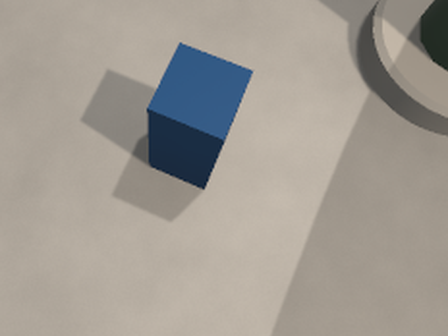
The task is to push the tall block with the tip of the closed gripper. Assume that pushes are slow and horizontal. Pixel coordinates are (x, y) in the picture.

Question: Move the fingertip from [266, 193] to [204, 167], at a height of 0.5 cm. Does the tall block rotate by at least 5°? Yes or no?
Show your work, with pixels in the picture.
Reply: In the picture, it goes mostly left.
The center of mass is at [193, 125]. Projected to the push's height, it's at [188, 148].
The push's line passes below the center of mass.
Pushing left, below the center of mass, turns it clockwise.
Answer: Yes
